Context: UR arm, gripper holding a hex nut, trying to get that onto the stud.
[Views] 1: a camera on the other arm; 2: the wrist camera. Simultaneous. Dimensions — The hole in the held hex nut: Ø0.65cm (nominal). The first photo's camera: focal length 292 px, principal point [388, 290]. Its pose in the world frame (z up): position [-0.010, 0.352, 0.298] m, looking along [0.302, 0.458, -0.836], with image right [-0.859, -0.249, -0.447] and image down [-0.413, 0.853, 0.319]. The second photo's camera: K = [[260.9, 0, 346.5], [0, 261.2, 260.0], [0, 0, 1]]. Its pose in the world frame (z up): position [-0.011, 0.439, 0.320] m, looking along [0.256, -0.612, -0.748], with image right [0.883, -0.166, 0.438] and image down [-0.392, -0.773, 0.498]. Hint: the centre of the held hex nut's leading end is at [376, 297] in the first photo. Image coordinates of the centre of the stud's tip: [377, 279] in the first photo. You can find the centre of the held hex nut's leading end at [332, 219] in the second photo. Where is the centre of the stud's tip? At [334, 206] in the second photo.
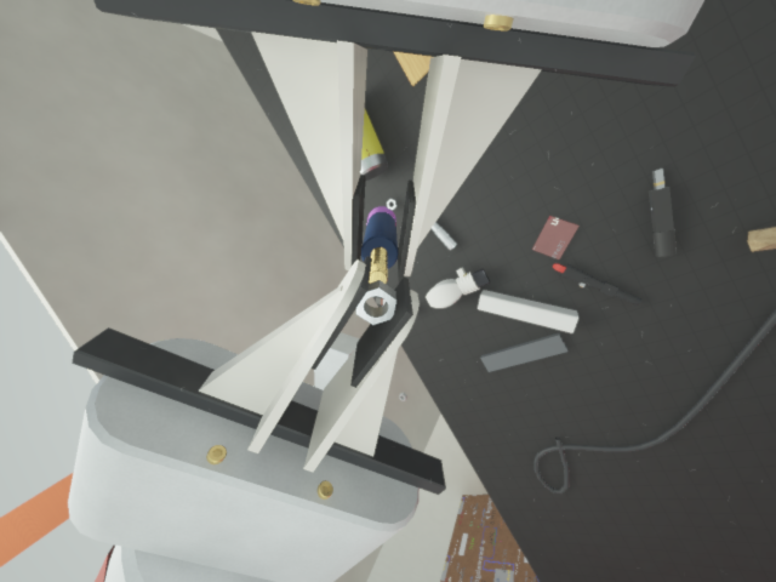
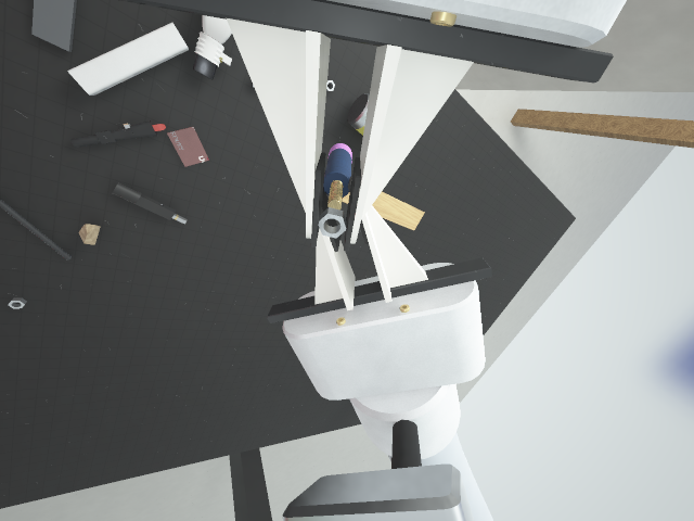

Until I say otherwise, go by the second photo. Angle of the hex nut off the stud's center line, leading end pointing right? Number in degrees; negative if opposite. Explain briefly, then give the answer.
Leading end at [332, 219]
10 mm back along its center line: [331, 233]
If it were straight, that would be at [331, 233]
The difference has a component of 0.0 px right
At about 2.8 px/mm, that's 0.0 / 2.8 = 0.0 mm
Its rear end leans asin(0.0 / 10) = 0° that way
Answer: 0
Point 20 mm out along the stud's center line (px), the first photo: [375, 315]
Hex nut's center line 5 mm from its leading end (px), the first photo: [376, 306]
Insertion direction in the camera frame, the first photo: [0.00, -0.47, 0.88]
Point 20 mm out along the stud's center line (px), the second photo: [331, 231]
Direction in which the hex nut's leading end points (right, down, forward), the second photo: [0.02, -0.62, 0.78]
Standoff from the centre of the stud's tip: 11.0 mm
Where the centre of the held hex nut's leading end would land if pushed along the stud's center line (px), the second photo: [334, 206]
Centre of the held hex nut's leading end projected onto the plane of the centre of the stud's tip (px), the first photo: [377, 279]
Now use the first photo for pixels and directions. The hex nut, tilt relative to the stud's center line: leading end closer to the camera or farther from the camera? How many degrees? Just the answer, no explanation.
0°
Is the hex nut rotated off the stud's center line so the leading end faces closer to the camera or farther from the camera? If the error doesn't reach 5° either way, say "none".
none
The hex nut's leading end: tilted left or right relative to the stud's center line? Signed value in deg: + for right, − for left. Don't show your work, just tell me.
0
